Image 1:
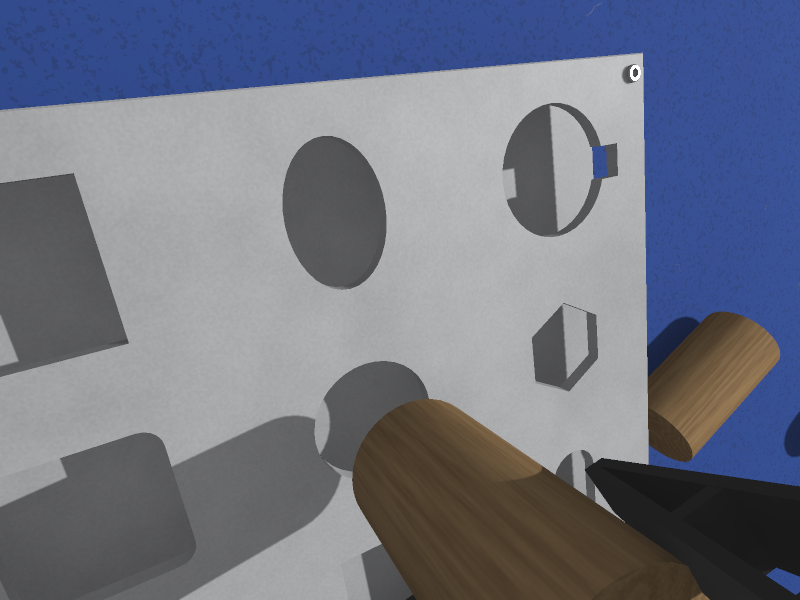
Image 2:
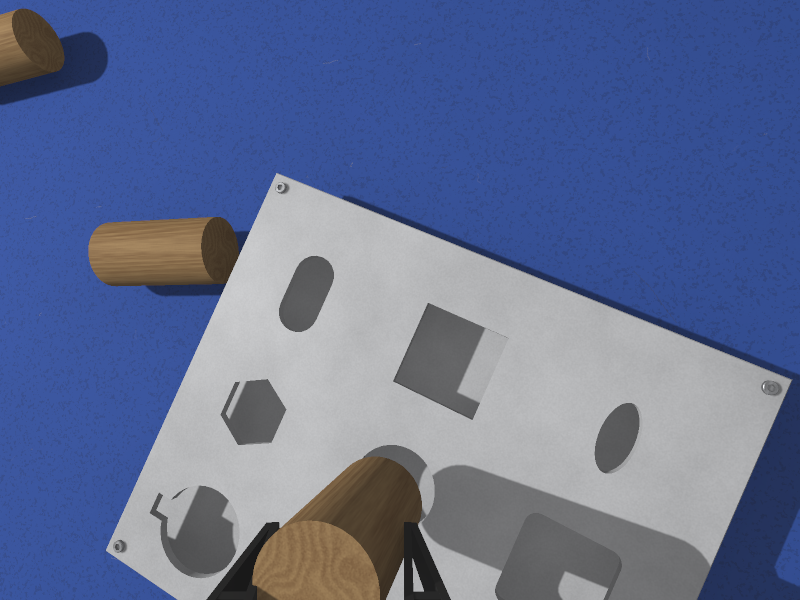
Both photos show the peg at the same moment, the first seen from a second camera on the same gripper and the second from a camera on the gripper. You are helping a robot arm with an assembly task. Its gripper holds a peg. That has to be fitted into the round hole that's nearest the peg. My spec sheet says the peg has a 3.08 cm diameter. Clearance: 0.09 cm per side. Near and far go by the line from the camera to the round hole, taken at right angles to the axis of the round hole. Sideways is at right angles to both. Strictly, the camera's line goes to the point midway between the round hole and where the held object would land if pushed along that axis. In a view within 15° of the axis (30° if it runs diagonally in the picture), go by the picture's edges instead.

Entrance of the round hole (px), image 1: [375, 420]
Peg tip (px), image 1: [418, 466]
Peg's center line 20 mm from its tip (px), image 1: [465, 514]
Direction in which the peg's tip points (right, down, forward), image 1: [-0.40, -0.15, 0.91]
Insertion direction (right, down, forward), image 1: [-0.43, -0.19, 0.88]
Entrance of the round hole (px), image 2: [392, 488]
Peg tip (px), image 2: [377, 502]
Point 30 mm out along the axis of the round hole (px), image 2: [372, 512]
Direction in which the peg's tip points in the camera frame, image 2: [0.20, 0.05, 0.98]
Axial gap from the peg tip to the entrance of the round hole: 23.1 mm
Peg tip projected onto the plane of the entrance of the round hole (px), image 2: [392, 485]
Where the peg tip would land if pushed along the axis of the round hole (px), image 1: [377, 423]
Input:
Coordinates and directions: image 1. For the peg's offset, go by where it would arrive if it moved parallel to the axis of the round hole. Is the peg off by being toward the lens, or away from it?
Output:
Away from the lens, 1.1 mm.
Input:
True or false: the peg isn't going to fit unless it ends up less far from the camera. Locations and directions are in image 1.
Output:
True
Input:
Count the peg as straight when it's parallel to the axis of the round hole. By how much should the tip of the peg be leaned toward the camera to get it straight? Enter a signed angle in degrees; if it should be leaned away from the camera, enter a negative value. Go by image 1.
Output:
3°
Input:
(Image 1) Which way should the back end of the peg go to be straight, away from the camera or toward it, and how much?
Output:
Away from the camera, 3 degrees.
